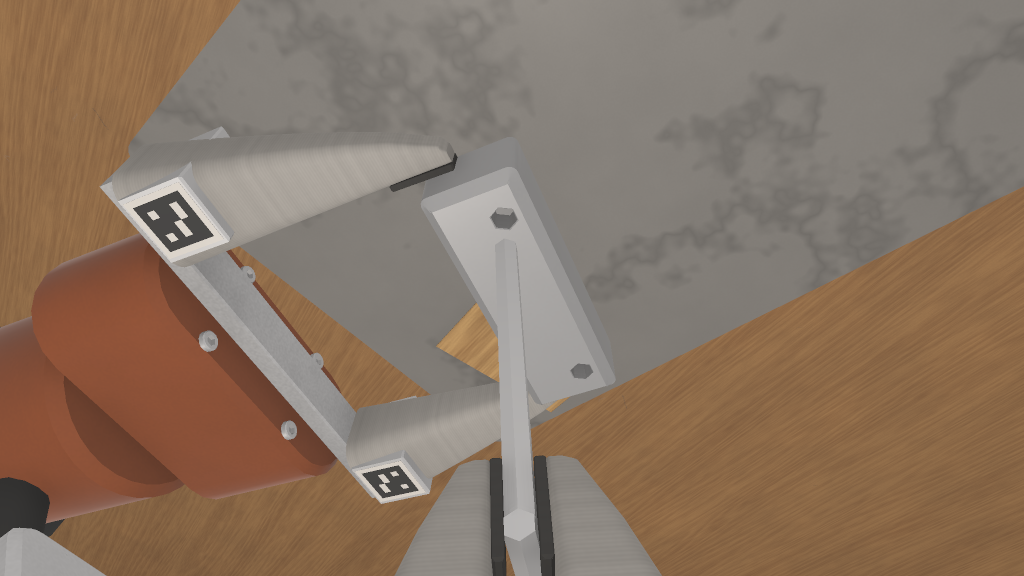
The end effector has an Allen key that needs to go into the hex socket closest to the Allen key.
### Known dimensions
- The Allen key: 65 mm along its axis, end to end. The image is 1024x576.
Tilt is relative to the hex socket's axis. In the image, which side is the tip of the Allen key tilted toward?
Left
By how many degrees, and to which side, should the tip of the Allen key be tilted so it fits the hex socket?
3° to the right
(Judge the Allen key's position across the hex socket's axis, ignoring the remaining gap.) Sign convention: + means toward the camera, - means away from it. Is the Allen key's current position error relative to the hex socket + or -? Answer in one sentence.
The error is -.
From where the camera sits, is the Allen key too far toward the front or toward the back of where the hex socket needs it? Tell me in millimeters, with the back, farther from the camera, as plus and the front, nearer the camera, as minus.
+1.2 mm
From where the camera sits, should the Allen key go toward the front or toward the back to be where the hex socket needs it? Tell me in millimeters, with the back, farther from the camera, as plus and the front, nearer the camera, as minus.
-1.2 mm
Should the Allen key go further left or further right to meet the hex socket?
left
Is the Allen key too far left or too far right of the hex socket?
right
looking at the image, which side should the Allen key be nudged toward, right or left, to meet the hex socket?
left
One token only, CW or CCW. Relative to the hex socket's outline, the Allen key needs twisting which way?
CCW
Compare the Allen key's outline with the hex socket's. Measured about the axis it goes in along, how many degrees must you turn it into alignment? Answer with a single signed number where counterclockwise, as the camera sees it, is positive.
+14 degrees
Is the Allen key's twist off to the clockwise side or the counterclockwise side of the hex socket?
clockwise
